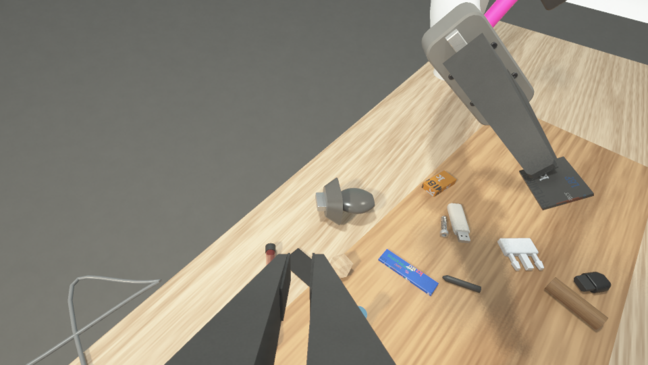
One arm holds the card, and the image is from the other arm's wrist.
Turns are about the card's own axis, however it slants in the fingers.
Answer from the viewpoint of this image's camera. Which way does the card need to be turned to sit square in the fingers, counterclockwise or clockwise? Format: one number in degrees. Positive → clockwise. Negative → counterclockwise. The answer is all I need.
-18
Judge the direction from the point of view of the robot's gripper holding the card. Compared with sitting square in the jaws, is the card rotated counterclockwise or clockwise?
counterclockwise
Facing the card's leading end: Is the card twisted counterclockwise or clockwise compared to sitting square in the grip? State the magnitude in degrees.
clockwise, 18 degrees
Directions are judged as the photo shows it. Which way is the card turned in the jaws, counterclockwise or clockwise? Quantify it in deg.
clockwise, 18 degrees
